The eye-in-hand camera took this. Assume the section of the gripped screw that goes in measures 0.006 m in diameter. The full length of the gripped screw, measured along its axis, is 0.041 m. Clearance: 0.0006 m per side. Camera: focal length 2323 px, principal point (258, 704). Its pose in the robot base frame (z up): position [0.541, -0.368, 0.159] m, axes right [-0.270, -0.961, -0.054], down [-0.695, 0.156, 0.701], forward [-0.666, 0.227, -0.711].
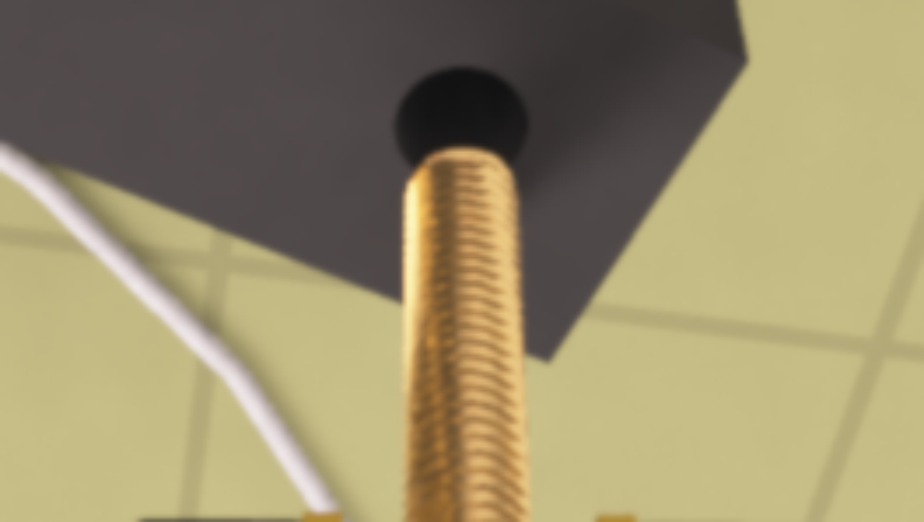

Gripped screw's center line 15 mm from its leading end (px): (464, 356)
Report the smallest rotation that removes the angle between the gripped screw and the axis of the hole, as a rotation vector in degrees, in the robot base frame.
[0, 0, 0]
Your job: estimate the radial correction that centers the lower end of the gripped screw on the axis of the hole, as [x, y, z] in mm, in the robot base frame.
[3.8, -0.8, 0.0]
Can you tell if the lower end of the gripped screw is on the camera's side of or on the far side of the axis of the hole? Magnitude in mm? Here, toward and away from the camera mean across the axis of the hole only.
4 mm to the far side
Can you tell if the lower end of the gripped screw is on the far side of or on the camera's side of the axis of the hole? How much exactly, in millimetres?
4 mm to the far side
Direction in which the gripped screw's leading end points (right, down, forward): [0.05, -0.70, 0.71]
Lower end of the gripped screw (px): (462, 192)
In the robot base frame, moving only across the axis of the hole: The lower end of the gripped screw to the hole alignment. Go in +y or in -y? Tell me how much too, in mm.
1 mm -y
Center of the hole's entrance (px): (460, 127)
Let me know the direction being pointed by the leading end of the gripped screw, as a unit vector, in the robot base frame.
[0.00, 0.00, -1.00]
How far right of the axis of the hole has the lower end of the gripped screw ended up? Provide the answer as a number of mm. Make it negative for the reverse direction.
0
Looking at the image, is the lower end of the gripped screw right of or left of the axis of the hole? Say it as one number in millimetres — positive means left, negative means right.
0
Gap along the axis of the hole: 0 mm
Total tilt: 0°
